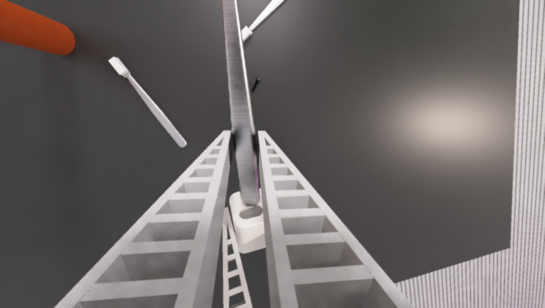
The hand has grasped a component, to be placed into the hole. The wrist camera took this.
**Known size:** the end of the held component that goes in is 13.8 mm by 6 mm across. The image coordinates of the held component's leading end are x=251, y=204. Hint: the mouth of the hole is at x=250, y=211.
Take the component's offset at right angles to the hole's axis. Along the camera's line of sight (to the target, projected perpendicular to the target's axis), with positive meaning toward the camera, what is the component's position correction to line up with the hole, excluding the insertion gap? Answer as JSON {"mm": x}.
{"mm": 3.6}
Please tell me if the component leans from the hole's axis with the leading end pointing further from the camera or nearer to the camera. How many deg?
11 degrees nearer
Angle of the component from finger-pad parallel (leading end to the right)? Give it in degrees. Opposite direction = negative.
+4
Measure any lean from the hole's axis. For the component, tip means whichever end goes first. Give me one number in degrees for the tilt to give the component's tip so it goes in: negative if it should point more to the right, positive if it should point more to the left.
+5°
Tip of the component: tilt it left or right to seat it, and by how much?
Left by 5°
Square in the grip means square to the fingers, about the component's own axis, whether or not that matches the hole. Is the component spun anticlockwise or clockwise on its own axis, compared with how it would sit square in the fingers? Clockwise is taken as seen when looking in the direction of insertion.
clockwise
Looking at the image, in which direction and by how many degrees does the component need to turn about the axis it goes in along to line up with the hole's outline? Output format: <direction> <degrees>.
counterclockwise 20
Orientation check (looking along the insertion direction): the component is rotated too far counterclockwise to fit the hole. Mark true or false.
False
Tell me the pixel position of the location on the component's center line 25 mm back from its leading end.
x=248, y=176
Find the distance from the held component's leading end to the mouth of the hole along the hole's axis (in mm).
4.2
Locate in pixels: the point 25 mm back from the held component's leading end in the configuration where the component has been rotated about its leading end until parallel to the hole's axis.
x=251, y=182
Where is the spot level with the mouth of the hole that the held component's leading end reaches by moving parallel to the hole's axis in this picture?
x=251, y=207
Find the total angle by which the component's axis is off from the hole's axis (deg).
12
